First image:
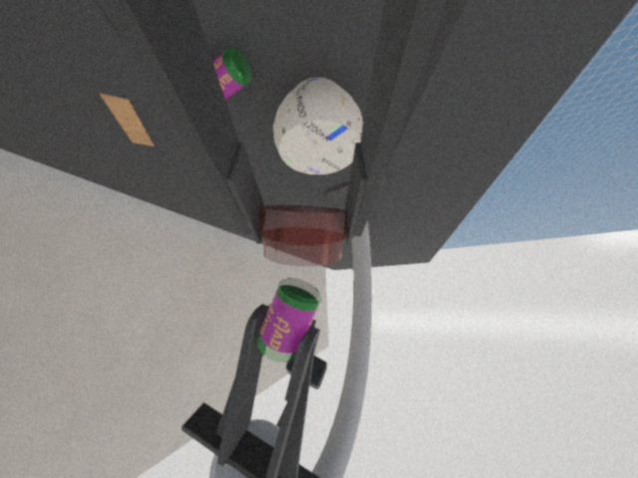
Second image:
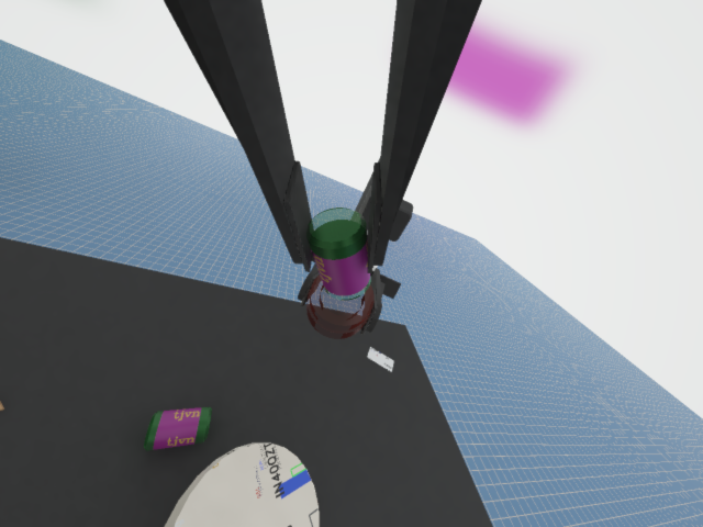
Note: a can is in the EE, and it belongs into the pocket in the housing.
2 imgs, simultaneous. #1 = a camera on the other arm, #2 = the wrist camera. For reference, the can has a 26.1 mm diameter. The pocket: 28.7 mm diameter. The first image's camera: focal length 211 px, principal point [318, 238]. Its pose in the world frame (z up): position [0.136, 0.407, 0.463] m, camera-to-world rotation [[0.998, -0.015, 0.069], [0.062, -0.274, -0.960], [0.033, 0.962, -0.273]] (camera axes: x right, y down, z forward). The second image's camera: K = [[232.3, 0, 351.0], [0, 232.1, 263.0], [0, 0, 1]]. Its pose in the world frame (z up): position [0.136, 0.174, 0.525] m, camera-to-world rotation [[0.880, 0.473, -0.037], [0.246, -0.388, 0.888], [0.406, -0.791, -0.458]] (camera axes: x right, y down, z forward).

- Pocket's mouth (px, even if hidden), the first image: [302, 253]
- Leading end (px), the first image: [302, 287]
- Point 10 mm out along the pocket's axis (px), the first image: [302, 270]
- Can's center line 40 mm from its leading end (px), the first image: [278, 344]
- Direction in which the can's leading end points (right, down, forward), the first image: [0.38, -0.91, -0.18]
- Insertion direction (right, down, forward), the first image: [0.05, -0.97, -0.22]
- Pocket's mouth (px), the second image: [342, 294]
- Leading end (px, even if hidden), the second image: [347, 282]
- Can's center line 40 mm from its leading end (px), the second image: [335, 226]
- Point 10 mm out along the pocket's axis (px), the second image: [345, 287]
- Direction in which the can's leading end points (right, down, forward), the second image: [0.11, 0.65, 0.75]
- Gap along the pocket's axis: 21 mm
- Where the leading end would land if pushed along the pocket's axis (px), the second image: [341, 297]
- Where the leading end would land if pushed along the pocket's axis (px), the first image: [303, 251]

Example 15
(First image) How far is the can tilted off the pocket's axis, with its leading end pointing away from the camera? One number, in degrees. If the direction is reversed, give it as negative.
0

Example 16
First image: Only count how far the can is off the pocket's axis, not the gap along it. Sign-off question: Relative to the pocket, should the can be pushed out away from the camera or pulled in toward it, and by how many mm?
In toward the camera, 3 mm

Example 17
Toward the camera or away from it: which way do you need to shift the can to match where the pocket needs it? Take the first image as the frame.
Toward

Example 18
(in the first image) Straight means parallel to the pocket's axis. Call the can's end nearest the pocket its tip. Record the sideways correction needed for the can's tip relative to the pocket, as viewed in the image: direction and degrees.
Left, 19°

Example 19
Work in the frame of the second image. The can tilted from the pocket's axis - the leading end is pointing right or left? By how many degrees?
Right, 19°
